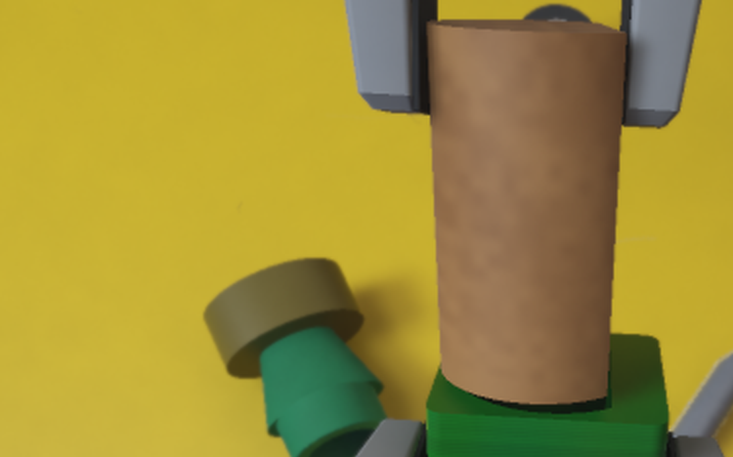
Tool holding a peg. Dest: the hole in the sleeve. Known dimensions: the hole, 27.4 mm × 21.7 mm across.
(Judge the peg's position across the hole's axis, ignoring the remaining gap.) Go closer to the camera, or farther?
Farther.
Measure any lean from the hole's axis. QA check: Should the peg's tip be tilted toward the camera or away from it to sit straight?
The tip should be tilted 3° away from the camera.
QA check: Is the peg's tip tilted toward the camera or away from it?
The tip is tilted 3° toward the camera.
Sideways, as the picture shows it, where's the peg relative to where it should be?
Too far left
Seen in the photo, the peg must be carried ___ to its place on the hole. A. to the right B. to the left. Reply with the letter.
A
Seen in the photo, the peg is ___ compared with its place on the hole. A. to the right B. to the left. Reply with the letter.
B
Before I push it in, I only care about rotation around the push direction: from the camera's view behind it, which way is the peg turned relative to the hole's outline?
Counterclockwise
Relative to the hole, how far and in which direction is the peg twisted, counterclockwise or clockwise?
It's twisted 7° counterclockwise.
